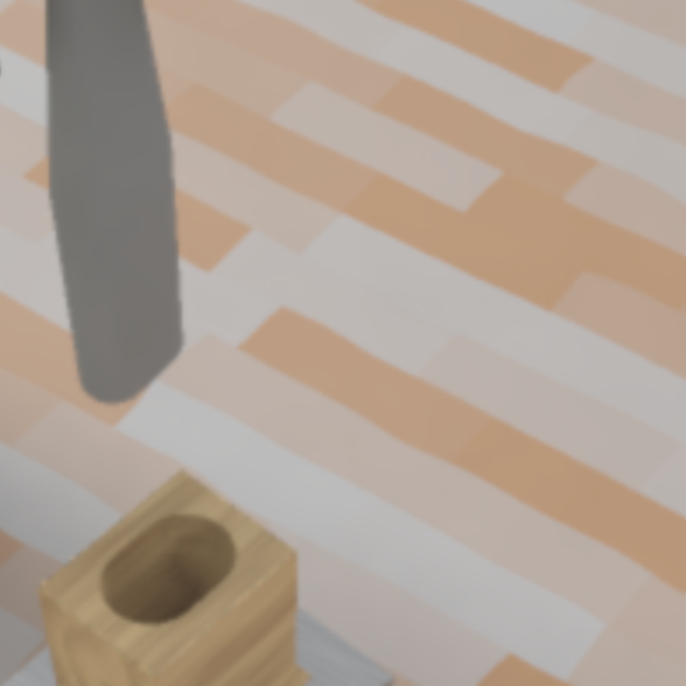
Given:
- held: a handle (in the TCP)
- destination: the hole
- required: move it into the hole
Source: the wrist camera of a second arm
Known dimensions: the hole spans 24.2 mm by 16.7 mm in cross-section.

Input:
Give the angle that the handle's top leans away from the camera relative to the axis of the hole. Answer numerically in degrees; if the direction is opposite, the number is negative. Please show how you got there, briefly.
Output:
Leading end at [133, 375]
50 mm back along its center line: [105, 113]
If it were straight, that would be at [101, 55]
The difference has a component of 52.2 px nearer to the camera
At about 5.84 px/mm, that's 52.2 / 5.84 = 8.9 mm
Its top leans asin(8.9 / 50) = 10° that way, so its leading end points further from the camera
=> -10
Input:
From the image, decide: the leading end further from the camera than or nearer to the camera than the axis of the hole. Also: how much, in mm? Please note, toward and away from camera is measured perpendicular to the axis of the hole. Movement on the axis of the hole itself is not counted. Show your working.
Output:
Leading end at [133, 375], hole at [168, 568]
Gap along the axis ≈ 44.1 mm
Pushed straight in, it lands at [153, 572]
Its miss has a component of 3.0 px nearer to the camera
Scale that way ≈ 4.96 px/mm
Offset = 3.0 / 4.96 = 0.6 mm
=> nearer, 0.6 mm
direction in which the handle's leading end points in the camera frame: [-0.03, 0.35, 0.94]
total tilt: 10 degrees
